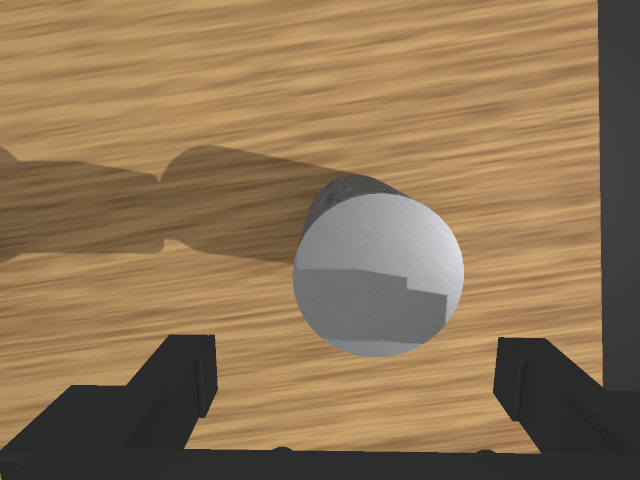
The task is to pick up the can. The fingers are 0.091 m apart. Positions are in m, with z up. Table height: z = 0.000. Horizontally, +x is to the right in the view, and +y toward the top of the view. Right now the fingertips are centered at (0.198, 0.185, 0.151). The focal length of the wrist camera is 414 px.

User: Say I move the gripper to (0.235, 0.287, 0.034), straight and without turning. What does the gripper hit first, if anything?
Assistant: Nothing
